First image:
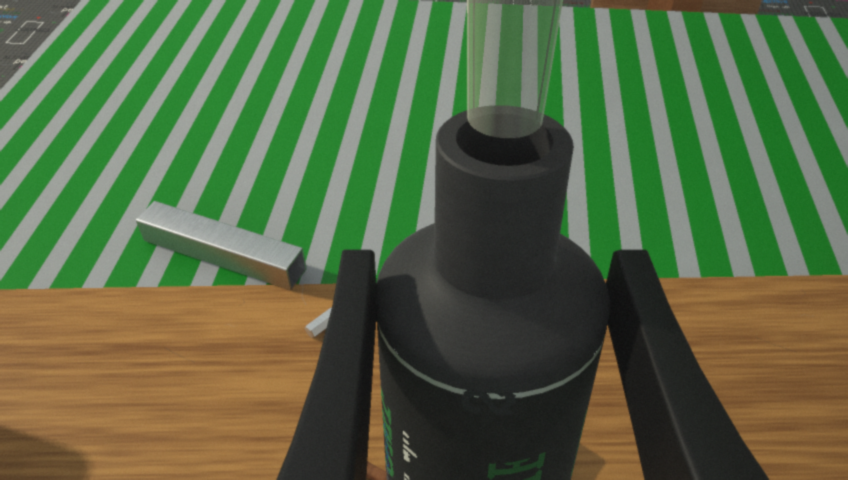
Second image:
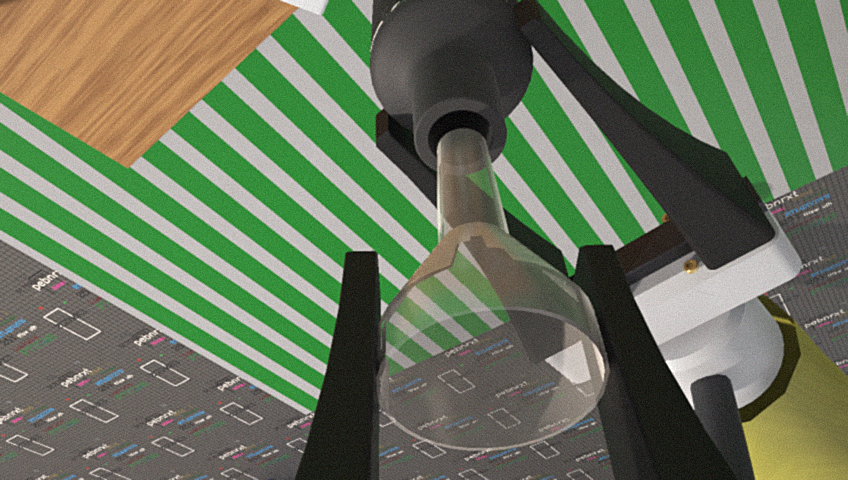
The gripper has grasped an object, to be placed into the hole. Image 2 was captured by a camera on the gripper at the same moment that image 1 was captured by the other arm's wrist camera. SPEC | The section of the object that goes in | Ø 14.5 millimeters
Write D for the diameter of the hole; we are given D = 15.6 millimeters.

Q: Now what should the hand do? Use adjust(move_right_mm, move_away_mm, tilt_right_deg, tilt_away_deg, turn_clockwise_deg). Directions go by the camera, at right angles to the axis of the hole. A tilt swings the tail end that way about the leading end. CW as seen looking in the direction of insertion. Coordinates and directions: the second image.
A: adjust(0.0, -0.5, 0, 0, 0)
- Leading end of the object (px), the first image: (504, 118)
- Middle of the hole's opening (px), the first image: (504, 138)
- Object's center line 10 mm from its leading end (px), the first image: (509, 58)
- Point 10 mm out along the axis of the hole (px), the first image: (509, 81)
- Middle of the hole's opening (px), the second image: (460, 138)
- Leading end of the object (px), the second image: (462, 149)
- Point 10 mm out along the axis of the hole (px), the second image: (463, 163)
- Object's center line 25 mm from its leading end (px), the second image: (470, 218)
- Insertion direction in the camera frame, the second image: [-0.03, -0.66, 0.75]
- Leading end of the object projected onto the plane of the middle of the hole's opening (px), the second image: (461, 140)
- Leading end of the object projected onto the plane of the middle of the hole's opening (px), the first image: (503, 139)
